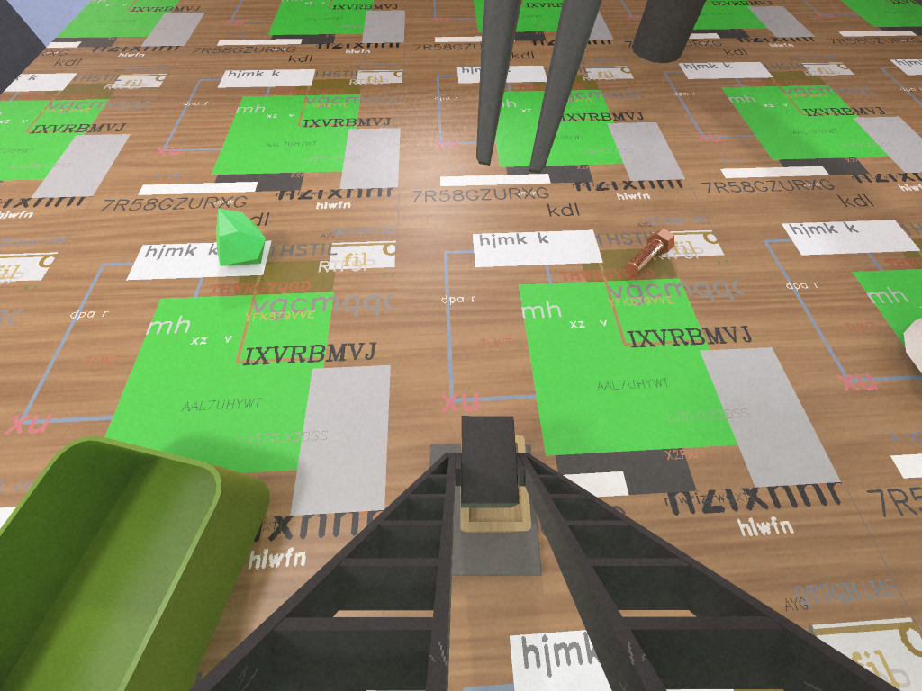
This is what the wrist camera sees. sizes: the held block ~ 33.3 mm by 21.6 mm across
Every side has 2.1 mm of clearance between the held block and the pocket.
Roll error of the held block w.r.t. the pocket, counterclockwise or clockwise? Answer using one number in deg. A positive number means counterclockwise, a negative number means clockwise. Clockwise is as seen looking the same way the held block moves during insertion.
0
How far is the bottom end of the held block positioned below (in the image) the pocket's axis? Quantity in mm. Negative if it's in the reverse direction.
-3
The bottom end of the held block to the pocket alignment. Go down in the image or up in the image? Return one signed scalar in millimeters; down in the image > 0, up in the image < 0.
3
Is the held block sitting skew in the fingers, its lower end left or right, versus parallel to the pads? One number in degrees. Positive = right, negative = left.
0
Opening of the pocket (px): (494, 480)
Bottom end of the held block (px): (485, 467)
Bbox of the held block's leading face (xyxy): [461, 431, 511, 507]
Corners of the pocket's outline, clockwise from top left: (468, 442), (517, 442), (522, 521), (469, 521)
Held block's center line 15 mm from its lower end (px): (487, 461)
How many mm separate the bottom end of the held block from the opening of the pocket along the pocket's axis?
Can't tell exactly when looking along the axis: about 13 to 33 mm. A look from the side would settle it.
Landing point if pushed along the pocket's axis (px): (482, 474)
